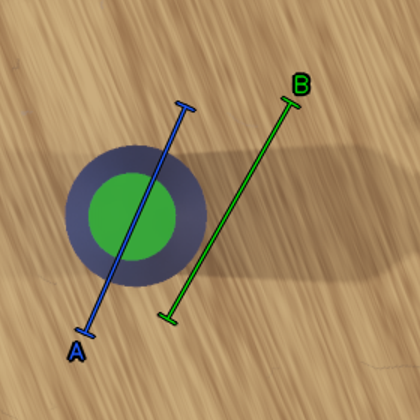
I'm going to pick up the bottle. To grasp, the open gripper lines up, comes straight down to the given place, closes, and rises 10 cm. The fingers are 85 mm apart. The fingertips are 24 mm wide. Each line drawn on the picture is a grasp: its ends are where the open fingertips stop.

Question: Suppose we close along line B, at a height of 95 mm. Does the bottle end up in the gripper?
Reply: No
